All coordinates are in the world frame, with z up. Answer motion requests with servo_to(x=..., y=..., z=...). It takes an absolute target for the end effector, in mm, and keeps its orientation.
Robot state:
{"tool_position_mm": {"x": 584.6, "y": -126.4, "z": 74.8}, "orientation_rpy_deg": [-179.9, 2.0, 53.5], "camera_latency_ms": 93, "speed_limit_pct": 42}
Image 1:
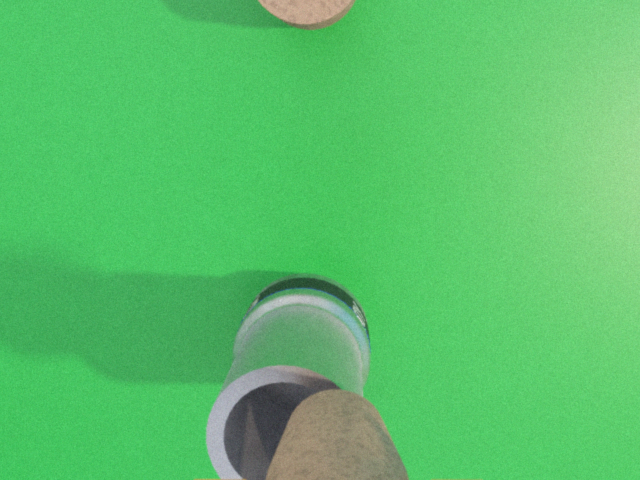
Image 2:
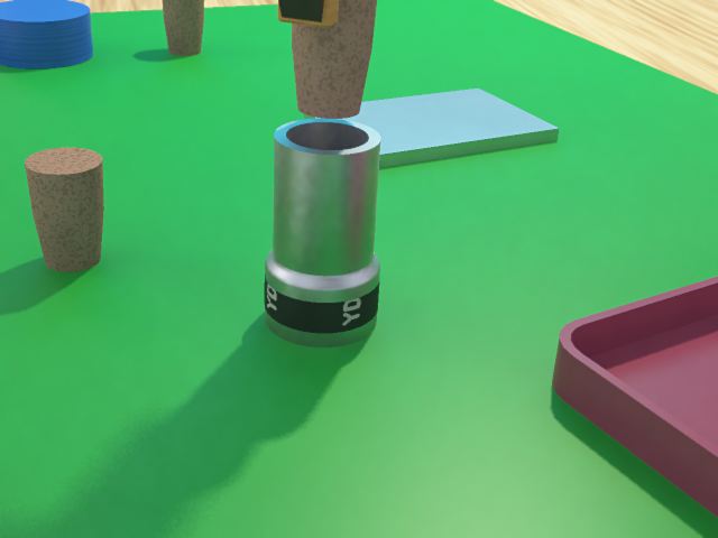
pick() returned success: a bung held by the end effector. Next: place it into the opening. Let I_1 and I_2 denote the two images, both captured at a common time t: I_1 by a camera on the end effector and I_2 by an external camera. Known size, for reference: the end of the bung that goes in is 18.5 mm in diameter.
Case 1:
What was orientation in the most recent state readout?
[-179.9, 2.0, 53.5]
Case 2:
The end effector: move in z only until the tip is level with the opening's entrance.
servo_to(x=584.6, y=-126.4, z=71.3)
